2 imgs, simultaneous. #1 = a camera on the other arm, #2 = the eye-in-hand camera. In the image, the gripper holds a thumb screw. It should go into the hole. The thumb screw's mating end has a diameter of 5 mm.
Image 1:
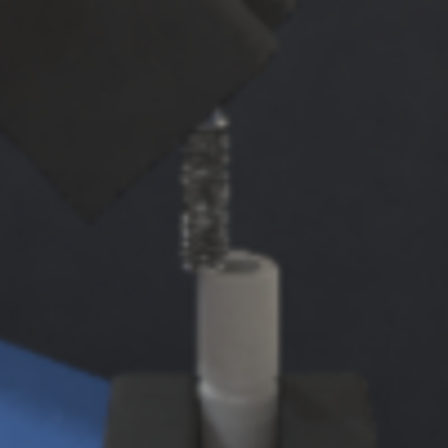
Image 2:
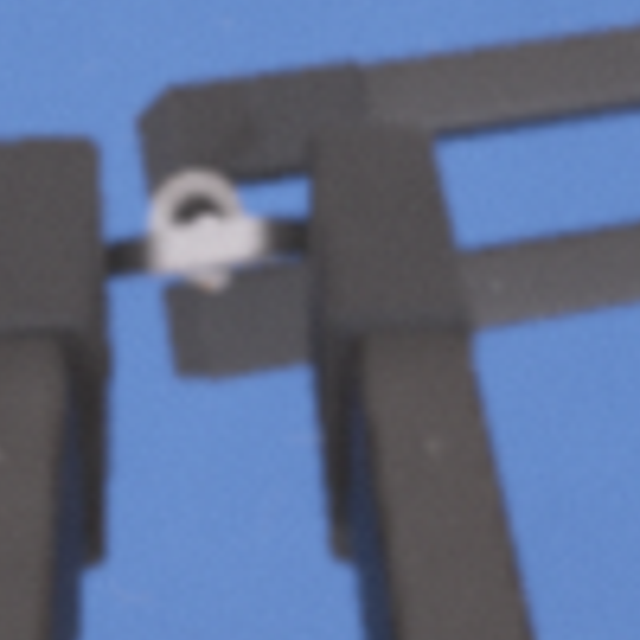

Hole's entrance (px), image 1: [237, 265]
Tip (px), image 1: [204, 264]
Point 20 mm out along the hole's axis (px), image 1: [235, 89]
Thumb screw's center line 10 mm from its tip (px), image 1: [204, 178]
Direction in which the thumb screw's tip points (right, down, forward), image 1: [-0.01, 0.98, 0.20]
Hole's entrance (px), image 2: [197, 220]
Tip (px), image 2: [207, 260]
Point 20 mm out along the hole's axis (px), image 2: [188, 210]
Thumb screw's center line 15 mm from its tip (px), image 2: [207, 252]
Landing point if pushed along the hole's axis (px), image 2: [207, 261]
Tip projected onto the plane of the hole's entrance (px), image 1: [204, 266]
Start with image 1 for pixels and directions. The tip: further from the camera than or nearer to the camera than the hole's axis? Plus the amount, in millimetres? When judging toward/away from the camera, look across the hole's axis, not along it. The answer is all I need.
Nearer, 0.3 mm
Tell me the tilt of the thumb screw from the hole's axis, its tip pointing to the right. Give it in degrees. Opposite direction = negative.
-1.1
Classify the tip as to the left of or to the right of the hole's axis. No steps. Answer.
Left
